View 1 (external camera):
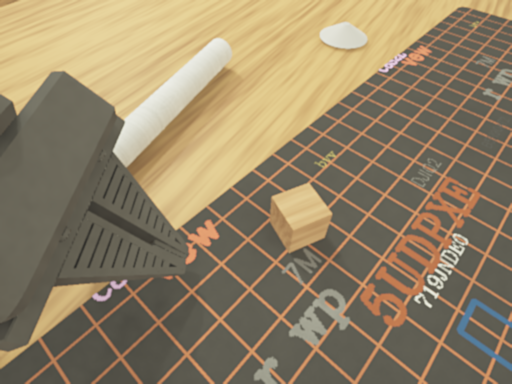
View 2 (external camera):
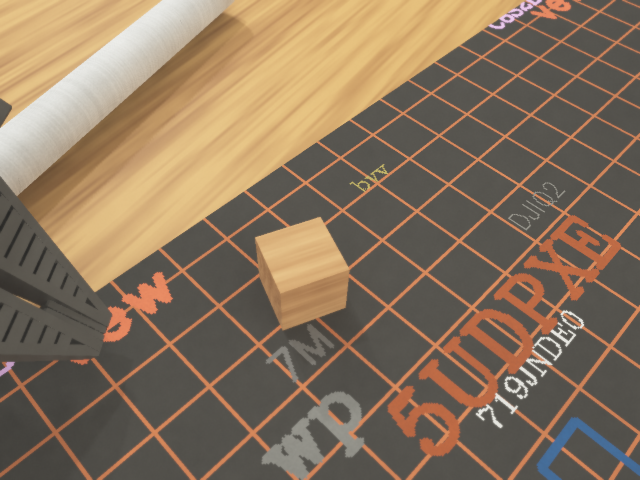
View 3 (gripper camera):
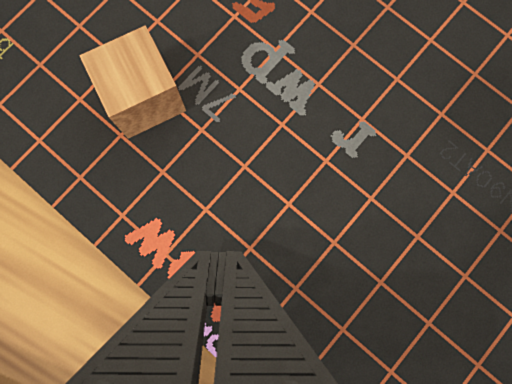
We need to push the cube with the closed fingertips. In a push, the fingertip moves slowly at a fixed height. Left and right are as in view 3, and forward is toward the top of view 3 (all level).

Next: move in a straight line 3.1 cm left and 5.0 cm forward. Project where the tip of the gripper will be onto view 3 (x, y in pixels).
[120, 96]

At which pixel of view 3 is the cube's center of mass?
[136, 85]

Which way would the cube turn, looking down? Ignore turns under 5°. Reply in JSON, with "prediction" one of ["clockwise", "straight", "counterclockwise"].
{"prediction": "clockwise"}

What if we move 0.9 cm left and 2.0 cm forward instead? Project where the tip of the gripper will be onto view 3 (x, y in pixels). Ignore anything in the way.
[188, 188]

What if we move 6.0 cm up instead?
[194, 241]

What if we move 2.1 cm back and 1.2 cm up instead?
[214, 335]
